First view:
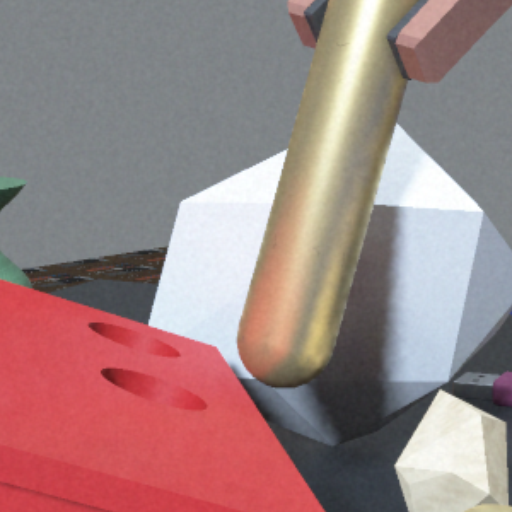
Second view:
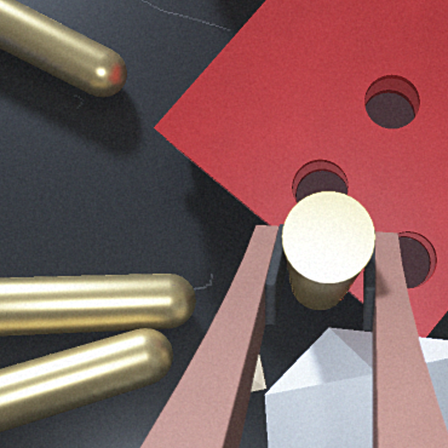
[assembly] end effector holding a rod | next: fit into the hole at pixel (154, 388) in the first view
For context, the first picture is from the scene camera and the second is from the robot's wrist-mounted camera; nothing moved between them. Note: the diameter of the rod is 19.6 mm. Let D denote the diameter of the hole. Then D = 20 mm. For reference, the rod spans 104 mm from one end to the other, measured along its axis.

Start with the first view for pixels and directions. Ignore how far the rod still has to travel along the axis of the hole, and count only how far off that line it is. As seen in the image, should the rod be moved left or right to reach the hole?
Left

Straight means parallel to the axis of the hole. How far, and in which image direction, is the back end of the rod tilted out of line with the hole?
5° to the left

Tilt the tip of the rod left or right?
Left

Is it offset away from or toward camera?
Away

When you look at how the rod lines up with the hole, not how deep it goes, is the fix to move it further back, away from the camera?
No
